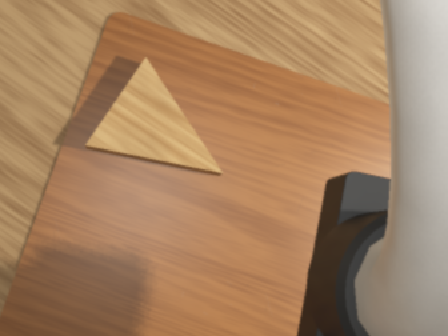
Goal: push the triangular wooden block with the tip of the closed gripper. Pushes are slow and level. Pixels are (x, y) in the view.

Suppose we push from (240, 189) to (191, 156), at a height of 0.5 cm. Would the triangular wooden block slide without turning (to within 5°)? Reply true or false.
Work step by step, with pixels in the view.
In the view, it goes mostly left.
The center of mass is at (150, 127).
The push's line passes through the center of mass.
Pushing left, through the center of mass, slides it with almost no turn.
Answer: true
